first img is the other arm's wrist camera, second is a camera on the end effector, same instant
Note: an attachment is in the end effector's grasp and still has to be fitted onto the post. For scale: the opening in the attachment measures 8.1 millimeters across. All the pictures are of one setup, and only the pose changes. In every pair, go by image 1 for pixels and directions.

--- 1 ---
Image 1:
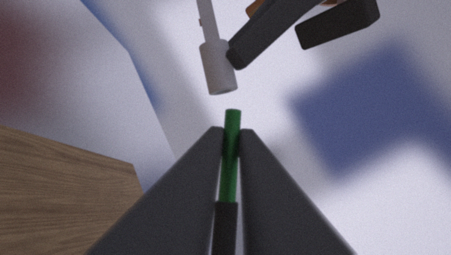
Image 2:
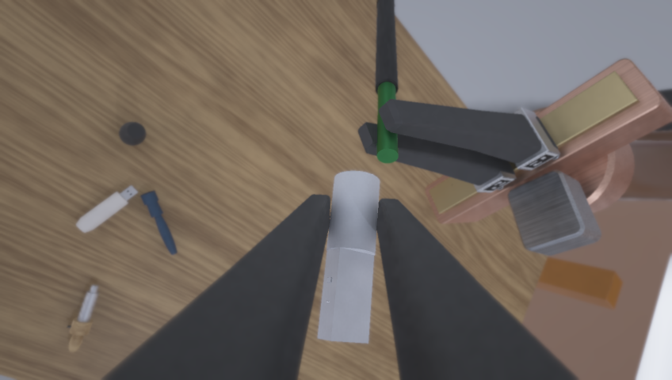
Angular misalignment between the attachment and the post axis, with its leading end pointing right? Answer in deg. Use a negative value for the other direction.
17
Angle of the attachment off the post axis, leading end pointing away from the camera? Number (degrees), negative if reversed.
10
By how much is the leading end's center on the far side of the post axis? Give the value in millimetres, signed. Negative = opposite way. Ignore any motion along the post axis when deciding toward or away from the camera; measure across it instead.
8.7

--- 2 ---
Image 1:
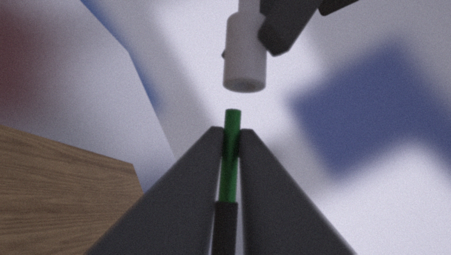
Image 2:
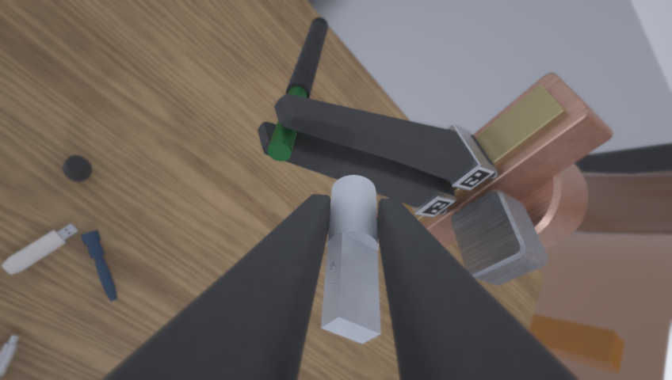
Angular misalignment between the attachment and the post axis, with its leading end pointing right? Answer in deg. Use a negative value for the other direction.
1
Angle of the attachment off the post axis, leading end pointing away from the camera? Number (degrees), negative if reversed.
2
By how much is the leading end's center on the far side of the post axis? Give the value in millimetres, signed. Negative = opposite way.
-28.0

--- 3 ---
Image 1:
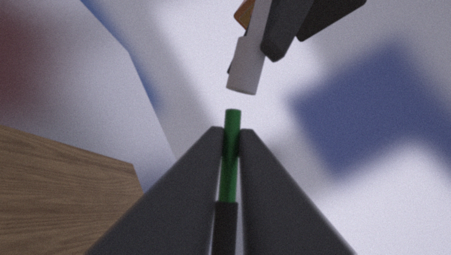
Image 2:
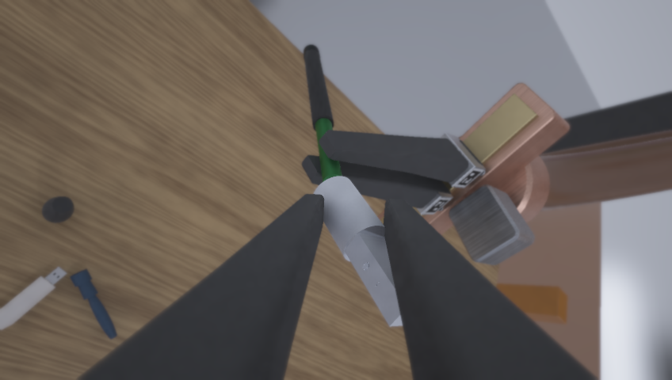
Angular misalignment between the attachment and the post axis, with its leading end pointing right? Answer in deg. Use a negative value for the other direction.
-10
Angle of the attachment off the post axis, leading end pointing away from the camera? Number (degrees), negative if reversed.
15
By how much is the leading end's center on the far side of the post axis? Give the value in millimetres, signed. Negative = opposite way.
3.8

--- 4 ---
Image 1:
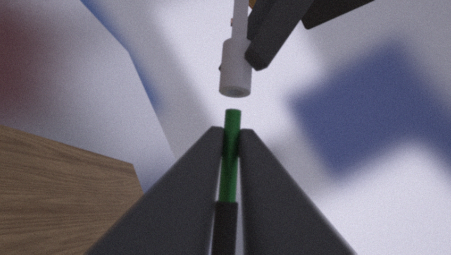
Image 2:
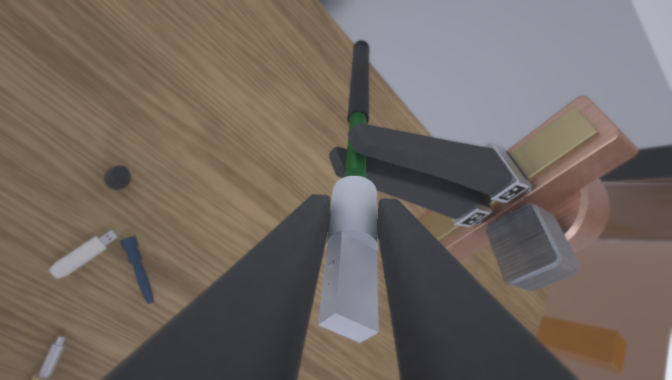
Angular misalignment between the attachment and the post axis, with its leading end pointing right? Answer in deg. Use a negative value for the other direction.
0
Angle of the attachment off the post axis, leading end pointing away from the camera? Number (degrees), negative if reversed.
0
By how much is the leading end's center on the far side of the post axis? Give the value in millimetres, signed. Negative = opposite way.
0.0
